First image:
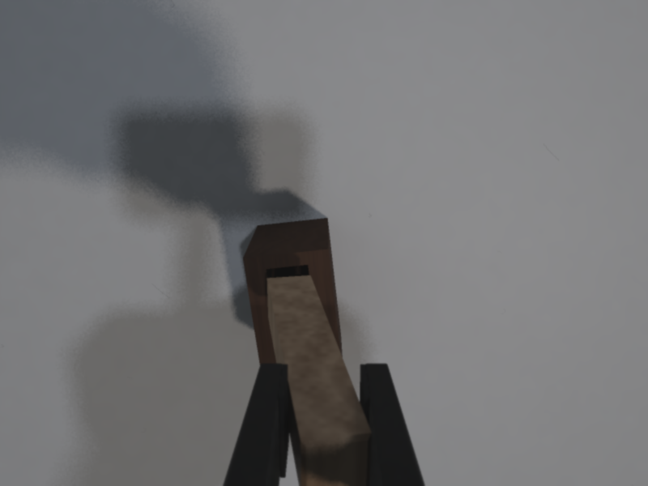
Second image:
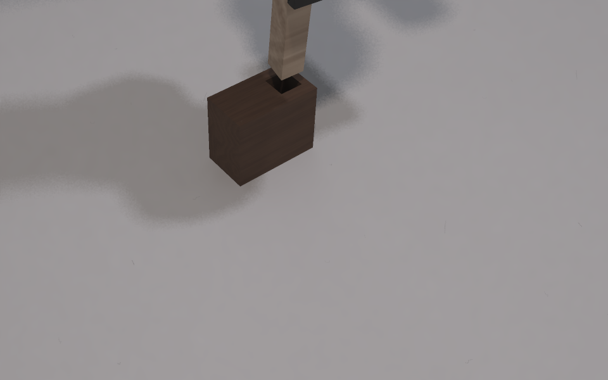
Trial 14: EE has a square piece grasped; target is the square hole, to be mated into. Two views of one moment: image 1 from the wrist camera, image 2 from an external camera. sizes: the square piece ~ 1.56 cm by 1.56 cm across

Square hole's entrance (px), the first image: (289, 286)
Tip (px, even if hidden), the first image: (288, 295)
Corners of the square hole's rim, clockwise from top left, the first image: (265, 269), (308, 264), (312, 303), (271, 308)
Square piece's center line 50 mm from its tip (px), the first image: (309, 370)
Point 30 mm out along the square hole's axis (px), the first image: (284, 318)
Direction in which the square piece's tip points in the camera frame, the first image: [-0.17, -0.34, 0.92]
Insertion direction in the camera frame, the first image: [0.00, -0.28, 0.96]
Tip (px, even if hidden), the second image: (285, 68)
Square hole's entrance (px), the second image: (283, 82)
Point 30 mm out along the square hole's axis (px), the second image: (285, 42)
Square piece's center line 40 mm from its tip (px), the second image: (290, 21)
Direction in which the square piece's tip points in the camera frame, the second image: [-0.08, 0.55, 0.83]
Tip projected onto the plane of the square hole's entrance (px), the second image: (284, 82)
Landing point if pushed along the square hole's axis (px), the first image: (290, 284)

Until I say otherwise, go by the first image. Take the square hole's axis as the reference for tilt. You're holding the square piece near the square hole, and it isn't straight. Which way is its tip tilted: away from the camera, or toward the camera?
toward

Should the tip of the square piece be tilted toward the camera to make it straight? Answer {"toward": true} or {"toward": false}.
{"toward": false}

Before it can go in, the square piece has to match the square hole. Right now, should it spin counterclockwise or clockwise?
counterclockwise

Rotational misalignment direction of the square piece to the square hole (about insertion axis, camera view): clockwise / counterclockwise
clockwise

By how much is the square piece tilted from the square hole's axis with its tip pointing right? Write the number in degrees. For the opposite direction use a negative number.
-11

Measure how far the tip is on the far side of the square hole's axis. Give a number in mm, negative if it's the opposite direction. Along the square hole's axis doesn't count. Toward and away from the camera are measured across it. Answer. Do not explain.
-0.8

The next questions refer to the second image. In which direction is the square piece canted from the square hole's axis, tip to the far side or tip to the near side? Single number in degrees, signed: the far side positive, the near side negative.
11

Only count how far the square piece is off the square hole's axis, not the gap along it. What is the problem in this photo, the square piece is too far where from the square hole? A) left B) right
B

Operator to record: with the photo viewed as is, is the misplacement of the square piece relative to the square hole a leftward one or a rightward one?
Rightward
